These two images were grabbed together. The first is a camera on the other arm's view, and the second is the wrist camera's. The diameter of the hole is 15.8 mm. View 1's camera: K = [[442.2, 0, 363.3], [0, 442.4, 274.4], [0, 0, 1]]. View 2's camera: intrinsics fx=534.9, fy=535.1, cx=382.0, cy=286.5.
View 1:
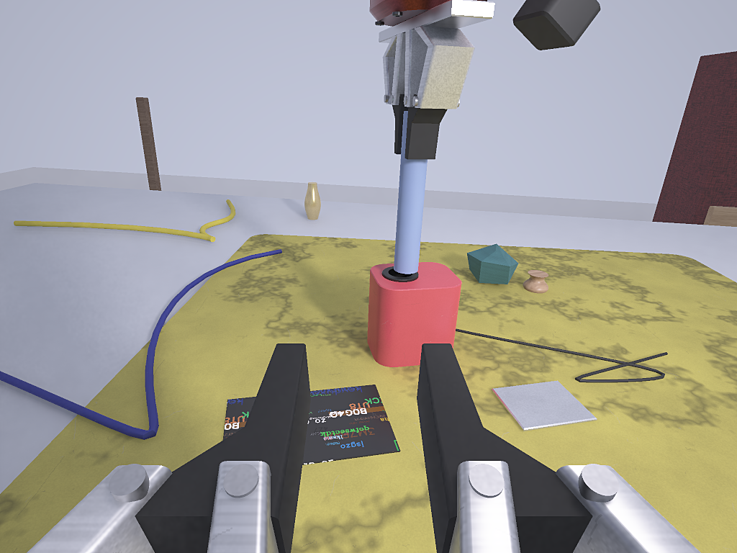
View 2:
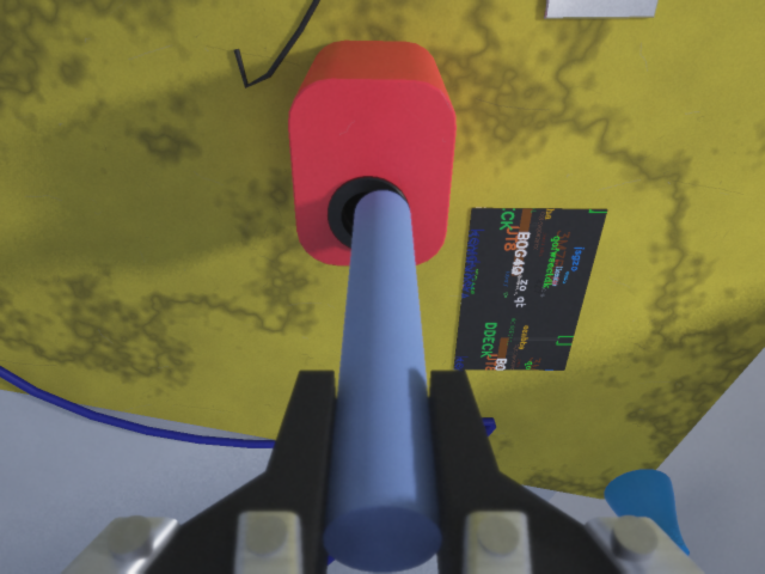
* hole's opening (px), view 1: [400, 272]
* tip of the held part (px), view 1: [405, 269]
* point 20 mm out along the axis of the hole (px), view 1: [402, 243]
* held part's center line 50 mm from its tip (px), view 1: [411, 191]
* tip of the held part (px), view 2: [382, 216]
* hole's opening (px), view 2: [368, 217]
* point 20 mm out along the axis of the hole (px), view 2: [367, 253]
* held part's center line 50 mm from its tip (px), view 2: [382, 329]
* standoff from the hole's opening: 3.8 mm
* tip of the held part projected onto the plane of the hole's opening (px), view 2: [382, 210]
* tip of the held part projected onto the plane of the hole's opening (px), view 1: [405, 274]
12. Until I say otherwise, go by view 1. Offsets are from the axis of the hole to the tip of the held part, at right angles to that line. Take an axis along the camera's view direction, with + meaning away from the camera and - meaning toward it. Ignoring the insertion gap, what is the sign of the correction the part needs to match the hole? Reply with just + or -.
+
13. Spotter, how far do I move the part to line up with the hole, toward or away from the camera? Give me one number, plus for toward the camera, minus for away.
-3.0 mm
